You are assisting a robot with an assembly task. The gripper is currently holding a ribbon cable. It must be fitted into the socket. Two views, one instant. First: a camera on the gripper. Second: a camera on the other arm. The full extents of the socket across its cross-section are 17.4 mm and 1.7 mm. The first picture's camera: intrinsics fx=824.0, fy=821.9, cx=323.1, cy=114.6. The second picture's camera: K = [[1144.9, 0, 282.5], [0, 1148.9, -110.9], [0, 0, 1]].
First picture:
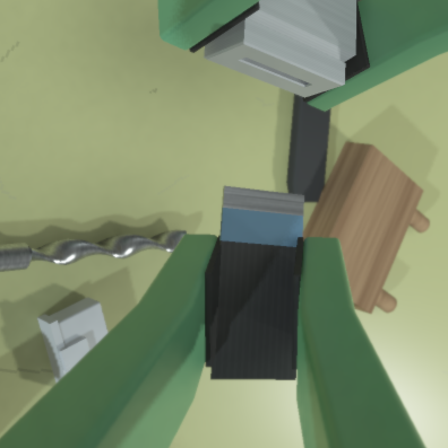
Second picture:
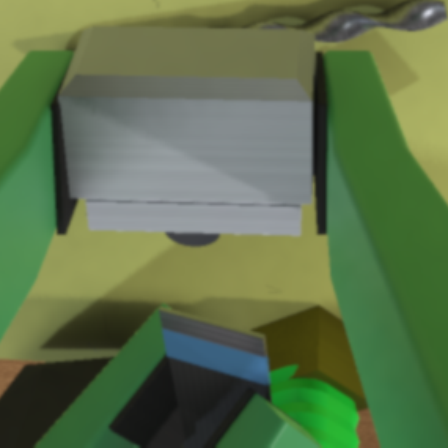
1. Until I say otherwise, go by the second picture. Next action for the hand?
Swing the ribbon cable's tail end 4° to the left and 4° toward the viewer, pivoting on its tip. Roll it 18° clockwise, as seen from its tail end. Shift the ribbon cable 0.7 mm to the left and 2.1 mm toward the viewer. Then slide it straight in.
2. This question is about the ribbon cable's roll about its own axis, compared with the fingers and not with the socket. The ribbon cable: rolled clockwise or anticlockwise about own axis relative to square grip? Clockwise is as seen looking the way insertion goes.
Clockwise
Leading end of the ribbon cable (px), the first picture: (264, 190)
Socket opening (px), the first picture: (276, 72)
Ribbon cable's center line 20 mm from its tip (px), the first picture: (258, 299)
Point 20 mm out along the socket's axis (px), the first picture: (272, 171)
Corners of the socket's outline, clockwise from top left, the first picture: (240, 60), (246, 58), (310, 84), (305, 86)
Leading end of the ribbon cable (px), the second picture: (210, 322)
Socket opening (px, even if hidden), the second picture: (199, 204)
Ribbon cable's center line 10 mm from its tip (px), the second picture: (217, 368)
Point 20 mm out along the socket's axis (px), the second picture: (205, 316)
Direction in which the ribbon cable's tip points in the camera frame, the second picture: [-0.07, -0.87, -0.49]
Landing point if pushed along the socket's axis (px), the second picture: (204, 193)
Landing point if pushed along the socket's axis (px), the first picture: (270, 76)
